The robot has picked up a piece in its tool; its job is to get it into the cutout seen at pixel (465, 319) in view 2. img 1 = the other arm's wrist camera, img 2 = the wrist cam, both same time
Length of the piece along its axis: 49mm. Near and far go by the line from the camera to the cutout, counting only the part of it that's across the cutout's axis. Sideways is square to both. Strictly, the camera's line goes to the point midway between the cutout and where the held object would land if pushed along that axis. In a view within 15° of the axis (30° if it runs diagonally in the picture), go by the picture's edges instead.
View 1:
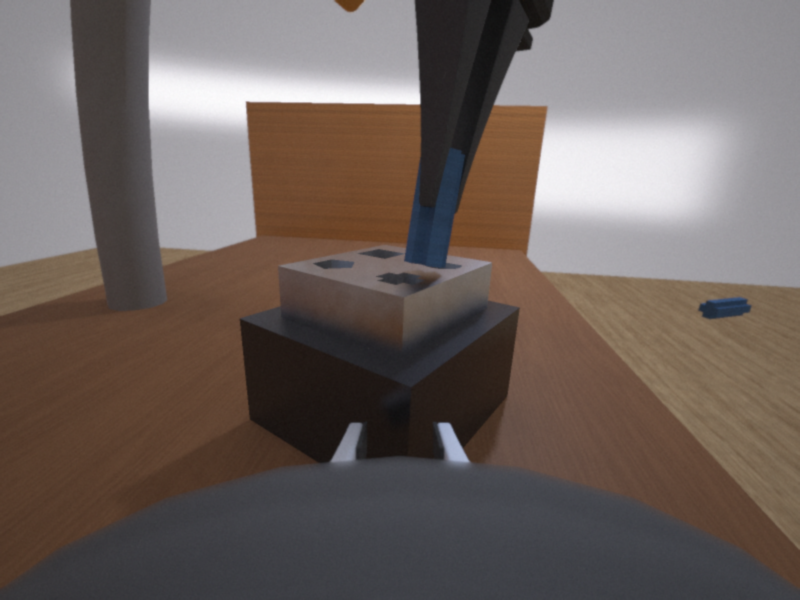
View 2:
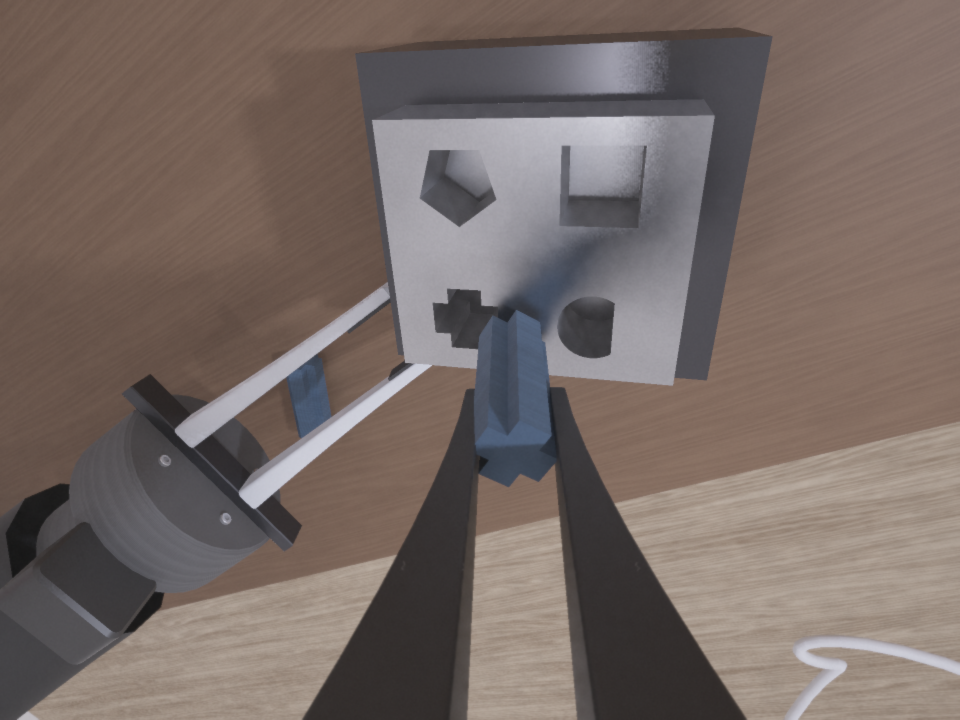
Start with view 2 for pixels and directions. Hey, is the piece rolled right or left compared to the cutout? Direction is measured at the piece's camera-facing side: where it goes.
Right
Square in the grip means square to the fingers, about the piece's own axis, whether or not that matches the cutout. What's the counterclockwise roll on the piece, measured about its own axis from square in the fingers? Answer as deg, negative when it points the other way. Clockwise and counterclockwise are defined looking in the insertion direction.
-32
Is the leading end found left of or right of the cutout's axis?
Right
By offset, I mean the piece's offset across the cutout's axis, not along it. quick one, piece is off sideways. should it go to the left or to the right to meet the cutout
to the left
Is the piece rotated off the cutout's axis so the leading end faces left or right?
Left
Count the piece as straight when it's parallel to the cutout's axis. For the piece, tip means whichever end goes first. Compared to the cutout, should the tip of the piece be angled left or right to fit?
Right.
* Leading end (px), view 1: (424, 264)
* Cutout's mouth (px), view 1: (400, 278)
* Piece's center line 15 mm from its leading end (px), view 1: (430, 230)
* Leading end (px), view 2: (512, 339)
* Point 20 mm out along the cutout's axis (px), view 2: (446, 354)
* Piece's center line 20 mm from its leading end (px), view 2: (512, 378)
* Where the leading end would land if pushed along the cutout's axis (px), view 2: (514, 332)
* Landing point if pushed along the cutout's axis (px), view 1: (424, 273)
